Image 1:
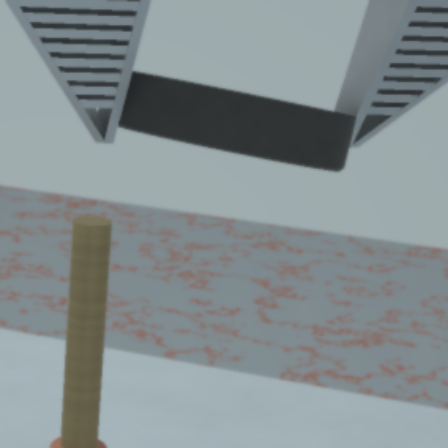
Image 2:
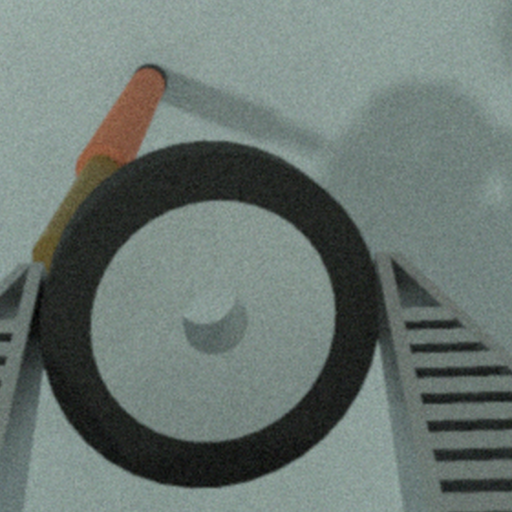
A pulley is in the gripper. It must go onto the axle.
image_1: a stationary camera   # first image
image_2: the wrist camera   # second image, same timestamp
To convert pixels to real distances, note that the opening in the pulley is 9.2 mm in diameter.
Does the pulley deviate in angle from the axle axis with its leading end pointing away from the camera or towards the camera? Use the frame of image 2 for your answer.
away
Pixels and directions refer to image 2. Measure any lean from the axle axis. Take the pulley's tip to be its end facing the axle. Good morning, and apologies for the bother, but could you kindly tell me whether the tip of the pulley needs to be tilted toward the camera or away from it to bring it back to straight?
Toward
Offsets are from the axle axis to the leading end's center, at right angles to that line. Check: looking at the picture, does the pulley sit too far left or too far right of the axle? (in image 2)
Too far right
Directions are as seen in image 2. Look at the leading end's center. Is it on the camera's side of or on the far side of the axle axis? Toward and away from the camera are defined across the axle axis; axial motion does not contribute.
camera's side
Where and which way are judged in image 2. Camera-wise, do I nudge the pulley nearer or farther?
farther
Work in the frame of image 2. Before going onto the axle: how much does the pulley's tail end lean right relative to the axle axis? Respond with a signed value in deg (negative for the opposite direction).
7
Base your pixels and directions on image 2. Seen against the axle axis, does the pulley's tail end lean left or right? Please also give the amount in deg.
7° right
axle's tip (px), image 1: (92, 221)
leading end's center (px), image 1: (225, 148)
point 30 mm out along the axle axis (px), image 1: (101, 70)
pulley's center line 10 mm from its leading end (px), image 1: (236, 98)
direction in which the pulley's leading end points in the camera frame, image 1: [-0.20, 0.96, 0.21]
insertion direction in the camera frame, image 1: [-0.05, 0.94, 0.34]
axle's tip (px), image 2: (55, 256)
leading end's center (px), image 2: (205, 294)
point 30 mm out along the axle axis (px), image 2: (6, 347)
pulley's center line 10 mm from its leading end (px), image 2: (214, 319)
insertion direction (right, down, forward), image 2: [0.01, -0.17, 0.99]
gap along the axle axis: 15.4 mm
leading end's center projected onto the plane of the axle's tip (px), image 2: (208, 253)
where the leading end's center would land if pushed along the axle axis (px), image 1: (218, 222)
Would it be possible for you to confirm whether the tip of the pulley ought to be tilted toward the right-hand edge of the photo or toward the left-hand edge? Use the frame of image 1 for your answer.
It ought to be tilted toward the right-hand edge.
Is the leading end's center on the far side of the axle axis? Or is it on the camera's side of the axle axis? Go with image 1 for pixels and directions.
far side
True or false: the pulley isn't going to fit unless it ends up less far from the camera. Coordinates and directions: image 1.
True
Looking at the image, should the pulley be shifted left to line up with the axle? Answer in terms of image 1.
Yes
